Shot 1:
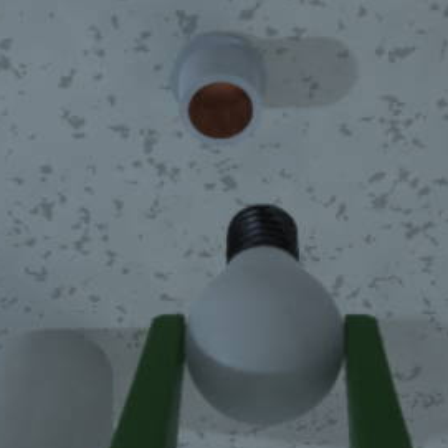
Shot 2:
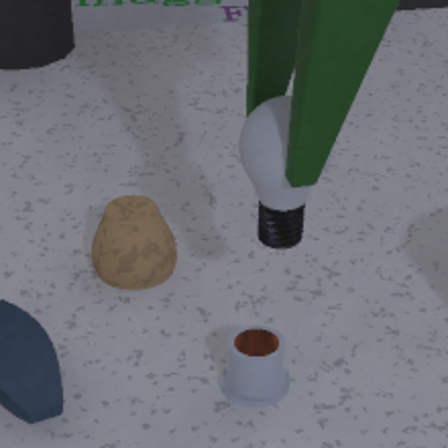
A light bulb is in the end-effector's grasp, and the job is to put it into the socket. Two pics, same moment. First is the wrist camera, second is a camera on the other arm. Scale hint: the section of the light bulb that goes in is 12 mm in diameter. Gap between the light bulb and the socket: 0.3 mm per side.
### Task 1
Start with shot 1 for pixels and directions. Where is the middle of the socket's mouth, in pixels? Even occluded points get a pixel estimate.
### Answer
(220, 111)
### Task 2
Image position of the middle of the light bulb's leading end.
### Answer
(262, 231)
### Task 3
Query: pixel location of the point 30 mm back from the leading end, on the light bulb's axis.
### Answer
(265, 362)
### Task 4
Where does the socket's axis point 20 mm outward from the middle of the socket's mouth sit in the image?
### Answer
(224, 167)
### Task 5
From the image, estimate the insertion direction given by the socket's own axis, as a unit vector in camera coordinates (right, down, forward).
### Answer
[-0.09, -0.50, 0.86]
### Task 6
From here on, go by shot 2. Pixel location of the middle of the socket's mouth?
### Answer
(256, 342)
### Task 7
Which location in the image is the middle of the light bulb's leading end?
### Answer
(279, 236)
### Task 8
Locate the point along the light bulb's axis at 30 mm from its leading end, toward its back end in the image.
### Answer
(286, 130)
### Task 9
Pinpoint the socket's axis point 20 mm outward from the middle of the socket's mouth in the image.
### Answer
(258, 281)
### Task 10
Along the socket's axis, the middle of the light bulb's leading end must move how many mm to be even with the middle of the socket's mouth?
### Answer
28.3 mm
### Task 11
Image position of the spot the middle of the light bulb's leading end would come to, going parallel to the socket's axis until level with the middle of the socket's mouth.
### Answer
(275, 325)
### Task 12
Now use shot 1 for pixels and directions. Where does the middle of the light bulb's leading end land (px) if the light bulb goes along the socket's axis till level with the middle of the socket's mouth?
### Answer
(251, 143)
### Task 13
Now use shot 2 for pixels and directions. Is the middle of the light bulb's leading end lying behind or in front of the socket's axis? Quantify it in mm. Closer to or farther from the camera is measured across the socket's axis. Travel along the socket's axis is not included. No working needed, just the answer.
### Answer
behind, 8.2 mm
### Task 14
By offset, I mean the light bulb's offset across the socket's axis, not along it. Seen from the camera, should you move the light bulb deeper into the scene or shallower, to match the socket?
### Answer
Shallower
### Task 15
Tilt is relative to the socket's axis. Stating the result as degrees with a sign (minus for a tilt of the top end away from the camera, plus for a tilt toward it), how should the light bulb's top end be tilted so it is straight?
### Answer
-3°
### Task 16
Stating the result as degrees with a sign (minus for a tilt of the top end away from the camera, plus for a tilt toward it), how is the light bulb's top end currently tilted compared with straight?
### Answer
+3°
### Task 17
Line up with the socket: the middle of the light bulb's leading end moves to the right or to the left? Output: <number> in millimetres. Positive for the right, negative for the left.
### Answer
-4.9
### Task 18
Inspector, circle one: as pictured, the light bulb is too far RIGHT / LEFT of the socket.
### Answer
Right
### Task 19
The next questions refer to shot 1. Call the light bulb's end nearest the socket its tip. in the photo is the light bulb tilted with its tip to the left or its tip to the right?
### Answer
right
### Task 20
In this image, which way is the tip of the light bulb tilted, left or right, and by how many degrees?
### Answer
Right, 3 degrees
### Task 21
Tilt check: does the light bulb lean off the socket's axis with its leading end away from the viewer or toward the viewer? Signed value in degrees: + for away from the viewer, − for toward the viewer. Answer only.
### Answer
1
